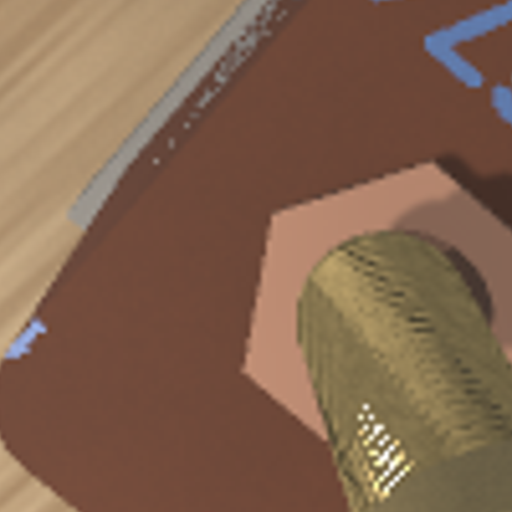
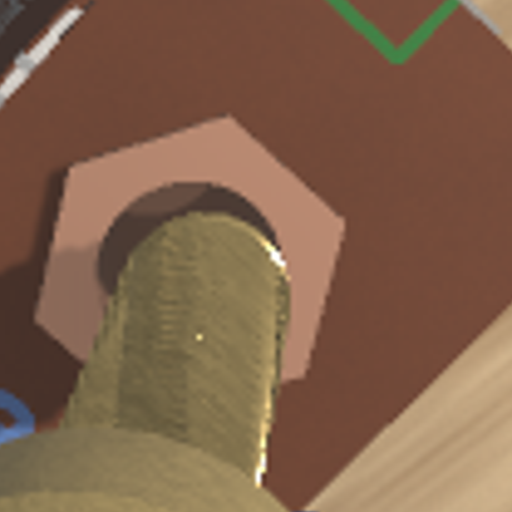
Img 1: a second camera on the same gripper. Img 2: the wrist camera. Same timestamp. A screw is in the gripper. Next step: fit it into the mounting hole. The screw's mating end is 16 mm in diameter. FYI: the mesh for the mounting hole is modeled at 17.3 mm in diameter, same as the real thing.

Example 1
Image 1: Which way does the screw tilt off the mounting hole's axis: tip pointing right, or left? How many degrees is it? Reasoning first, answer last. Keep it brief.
Tip at (381, 314)
50 mm back along its center line: (461, 497)
If it were straight, that would be at (348, 505)
The difference has a component of 110.0 px right
At about 14.08 px/mm, that's 110.0 / 14.08 = 7.8 mm
Its rear end leans asin(7.8 / 50) = 9° that way, so its tip points left
Answer: Left, 9°
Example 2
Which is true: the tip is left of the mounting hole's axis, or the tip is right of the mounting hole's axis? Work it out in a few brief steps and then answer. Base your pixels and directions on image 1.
Tip at (381, 314), mounting hole at (398, 322)
Gap along the axis ≈ 2.2 mm
Pushed straight in, it lands at (382, 307)
Its miss has a component of 18.5 px left
Scale that way ≈ 11.08 px/mm
Offset = 18.5 / 11.08 = 1.7 mm
Answer: Left
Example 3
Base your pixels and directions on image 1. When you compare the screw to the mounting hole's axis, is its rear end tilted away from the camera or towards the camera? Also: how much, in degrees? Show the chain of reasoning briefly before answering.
Tip at (381, 314)
50 mm back along its center line: (461, 497)
If it were straight, that would be at (348, 505)
The difference has a component of 21.9 px towards the camera
At about 13.23 px/mm, that's 21.9 / 13.23 = 1.7 mm
Its rear end leans asin(1.7 / 50) = 2° that way, so its tip points away from the camera
Answer: Towards, 2°
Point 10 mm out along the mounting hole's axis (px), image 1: (394, 354)
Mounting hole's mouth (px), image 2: (188, 272)
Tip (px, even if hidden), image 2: (206, 293)
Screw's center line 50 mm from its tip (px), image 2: (153, 477)
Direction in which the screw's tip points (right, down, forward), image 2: [0.20, -0.35, 0.92]
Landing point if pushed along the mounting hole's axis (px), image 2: (204, 287)
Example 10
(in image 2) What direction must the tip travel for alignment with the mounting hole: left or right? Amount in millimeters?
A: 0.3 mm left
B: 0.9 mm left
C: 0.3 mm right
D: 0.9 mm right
B
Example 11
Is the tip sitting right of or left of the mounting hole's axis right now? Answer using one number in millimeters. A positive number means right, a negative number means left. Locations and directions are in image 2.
0.9
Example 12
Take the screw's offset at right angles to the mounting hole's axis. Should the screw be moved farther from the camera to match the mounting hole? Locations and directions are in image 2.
No
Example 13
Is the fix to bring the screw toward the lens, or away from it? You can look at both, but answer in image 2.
Toward the lens, 1.8 mm.
